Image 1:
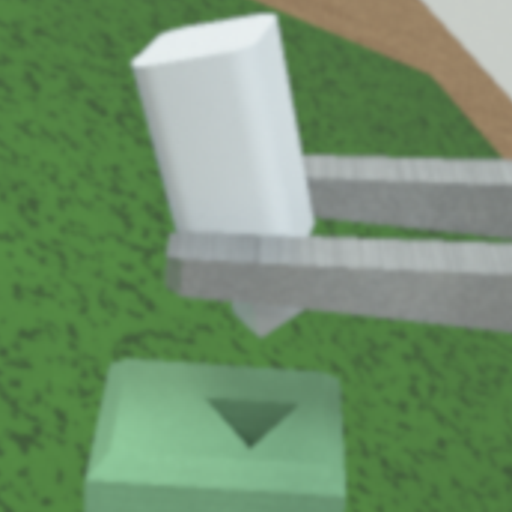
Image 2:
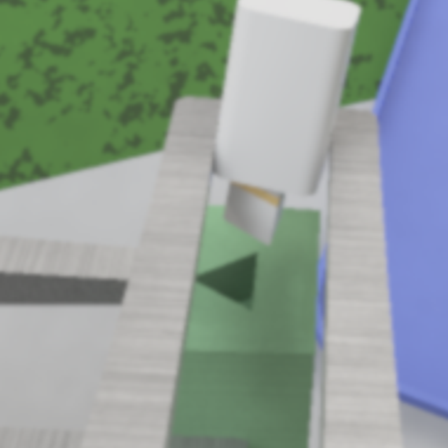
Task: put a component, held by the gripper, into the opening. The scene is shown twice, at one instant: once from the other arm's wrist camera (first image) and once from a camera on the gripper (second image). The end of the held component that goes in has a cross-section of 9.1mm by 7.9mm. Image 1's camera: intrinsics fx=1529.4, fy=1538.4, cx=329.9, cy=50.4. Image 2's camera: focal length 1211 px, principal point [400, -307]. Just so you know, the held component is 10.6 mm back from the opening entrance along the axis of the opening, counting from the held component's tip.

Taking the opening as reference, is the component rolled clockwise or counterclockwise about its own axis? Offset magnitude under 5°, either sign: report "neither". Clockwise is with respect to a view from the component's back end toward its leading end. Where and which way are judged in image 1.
Clockwise

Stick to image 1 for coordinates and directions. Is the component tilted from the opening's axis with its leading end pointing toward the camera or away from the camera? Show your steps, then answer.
If it were straight, the component would be seen about 60° from end-on
It's seen about 68° from end-on
Its back end leans 68 - 60 = 8° away from the camera, so its leading end points toward the camera
So: Toward

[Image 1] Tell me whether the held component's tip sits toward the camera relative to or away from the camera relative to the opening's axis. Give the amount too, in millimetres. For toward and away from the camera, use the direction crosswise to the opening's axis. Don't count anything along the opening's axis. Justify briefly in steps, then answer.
Image 1: leading end at [268, 319], opening at [251, 416]
Image 2: leading end at [257, 227], opening at [233, 279]
Let g be the gap along the axis, d the offset away from image 1's camera, and s the offset to the right in image 1
s ≈ 1.0 mm
In image 1 it looks 10.7 mm out along the axis: 0.84 g + 0.55 d = 10.7
In image 2 it looks 3.2 mm across the axis (right is positive): 1.0 d - 0.09 s = 3.2
Solving: g = 10.6 mm, d = 3.3 mm
So: Away, 3.3 mm

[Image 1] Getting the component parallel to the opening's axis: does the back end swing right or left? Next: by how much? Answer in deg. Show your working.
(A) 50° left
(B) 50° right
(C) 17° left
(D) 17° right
Leading end at [268, 319]
30 mm back along its center line: [211, 65]
If it were straight, that would be at [290, 70]
The difference has a component of 79.6 px left
At about 9.27 px/mm, that's 79.6 / 9.27 = 8.6 mm
Its back end leans asin(8.6 / 30) = 17° that way, so its leading end points right
So: D

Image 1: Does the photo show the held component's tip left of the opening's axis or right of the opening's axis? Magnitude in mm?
Right, 1.0 mm

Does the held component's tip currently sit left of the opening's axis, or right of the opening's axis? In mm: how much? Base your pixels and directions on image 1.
Right, 1.0 mm
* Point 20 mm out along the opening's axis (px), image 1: [265, 258]
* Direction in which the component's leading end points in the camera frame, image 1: [0.20, 0.96, 0.21]
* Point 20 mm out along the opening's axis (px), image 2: [237, 168]
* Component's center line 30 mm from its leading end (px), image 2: [296, 25]
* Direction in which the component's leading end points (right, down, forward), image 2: [-0.19, 0.98, 0.03]
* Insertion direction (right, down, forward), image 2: [-0.08, 0.94, 0.32]
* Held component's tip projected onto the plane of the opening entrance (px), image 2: [254, 286]
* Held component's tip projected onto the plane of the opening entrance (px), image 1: [261, 400]

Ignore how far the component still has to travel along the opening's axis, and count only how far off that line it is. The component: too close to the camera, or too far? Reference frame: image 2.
Too close

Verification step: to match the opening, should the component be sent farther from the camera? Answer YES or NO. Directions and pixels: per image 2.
YES
